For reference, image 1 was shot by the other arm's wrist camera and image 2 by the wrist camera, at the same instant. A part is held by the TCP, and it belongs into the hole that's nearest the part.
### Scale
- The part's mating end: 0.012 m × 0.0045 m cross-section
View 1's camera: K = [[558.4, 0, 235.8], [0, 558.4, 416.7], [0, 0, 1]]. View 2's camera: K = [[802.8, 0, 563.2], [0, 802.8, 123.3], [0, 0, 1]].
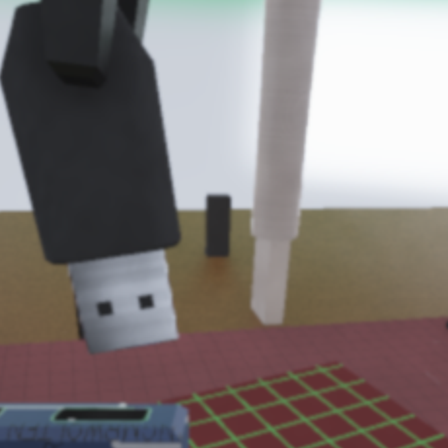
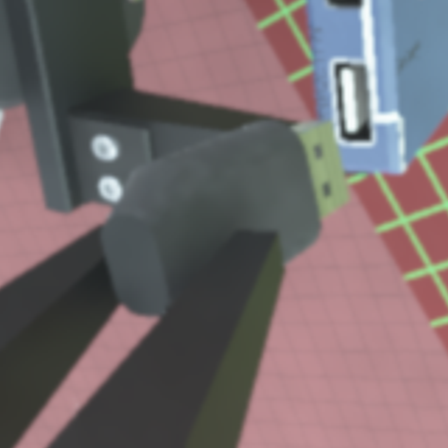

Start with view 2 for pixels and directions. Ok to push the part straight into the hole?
Not yet. Swing the part's tail end 5° to the right and 7° toward the bottom of the picture, pivoting on its leading end. Twist it 11° clockwise, as seen from its tail end. Move the part 5.0 mm toward the top of the picture. Then slide it straight in.
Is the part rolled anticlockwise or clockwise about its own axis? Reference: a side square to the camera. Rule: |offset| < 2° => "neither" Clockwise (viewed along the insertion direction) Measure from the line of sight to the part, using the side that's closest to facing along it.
clockwise
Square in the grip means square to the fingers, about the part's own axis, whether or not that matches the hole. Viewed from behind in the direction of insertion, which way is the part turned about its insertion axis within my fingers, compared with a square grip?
Anticlockwise
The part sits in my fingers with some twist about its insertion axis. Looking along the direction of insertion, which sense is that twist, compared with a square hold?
Counterclockwise
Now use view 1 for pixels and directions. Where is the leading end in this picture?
(133, 343)
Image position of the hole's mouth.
(102, 414)
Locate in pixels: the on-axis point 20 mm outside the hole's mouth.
(91, 270)
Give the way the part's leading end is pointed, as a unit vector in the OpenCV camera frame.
[0.12, 0.90, 0.42]
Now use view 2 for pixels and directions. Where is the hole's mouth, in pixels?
(353, 103)
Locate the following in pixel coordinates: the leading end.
(327, 161)
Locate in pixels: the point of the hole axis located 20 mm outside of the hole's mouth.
(295, 154)
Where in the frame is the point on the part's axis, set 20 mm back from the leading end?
(244, 206)
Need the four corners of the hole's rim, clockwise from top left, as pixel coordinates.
(332, 61), (367, 63), (372, 143), (339, 141)
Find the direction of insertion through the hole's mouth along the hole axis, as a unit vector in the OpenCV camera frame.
[0.12, -0.35, 0.93]
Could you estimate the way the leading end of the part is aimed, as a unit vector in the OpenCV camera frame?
[0.20, -0.22, 0.95]
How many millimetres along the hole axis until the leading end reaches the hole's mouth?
10.4 mm
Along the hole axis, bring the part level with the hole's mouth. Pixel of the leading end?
(354, 134)
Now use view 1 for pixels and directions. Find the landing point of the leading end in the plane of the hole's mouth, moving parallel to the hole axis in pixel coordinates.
(137, 415)
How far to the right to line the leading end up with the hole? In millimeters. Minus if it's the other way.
-4.9
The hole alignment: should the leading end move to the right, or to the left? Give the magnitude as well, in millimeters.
4.9 mm left
